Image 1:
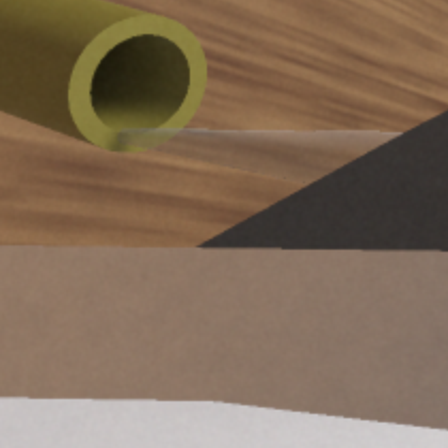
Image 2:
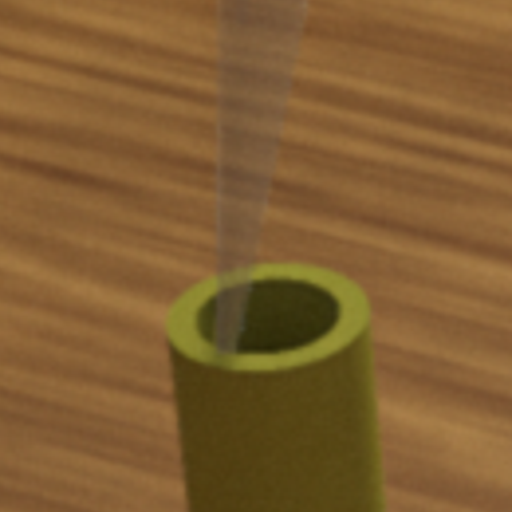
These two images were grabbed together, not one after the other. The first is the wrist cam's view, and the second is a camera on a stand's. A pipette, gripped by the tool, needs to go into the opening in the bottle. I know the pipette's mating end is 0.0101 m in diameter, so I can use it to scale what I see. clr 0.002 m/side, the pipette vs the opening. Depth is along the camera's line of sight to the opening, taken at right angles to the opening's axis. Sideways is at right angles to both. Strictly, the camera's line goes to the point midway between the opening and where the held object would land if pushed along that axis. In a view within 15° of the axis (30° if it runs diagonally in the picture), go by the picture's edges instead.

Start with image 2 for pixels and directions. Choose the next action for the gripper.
Tilt the pipette's rear end 11 degrees left and 4 degrees to the near side, pivoting on its leading end. Move the pipette 4.2 mm right and 5.9 mm to the far side. Then guide it straight in.
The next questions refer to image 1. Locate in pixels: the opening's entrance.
[142, 84]
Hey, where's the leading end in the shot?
[124, 135]
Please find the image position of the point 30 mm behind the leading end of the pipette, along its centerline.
[313, 157]
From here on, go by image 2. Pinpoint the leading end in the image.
[226, 350]
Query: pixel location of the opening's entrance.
[268, 315]
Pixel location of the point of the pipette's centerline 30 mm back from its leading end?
[256, 59]
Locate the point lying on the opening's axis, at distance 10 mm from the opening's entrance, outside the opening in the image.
[259, 226]
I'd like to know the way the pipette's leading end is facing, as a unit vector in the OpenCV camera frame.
[-0.16, 0.89, 0.42]
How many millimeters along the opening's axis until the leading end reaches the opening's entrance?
0.3 mm
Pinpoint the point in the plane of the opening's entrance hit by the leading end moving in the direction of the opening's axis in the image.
[226, 353]
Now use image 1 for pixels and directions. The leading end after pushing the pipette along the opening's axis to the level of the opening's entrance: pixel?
[122, 135]
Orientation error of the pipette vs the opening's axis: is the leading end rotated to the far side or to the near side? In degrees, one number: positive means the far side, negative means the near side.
-6
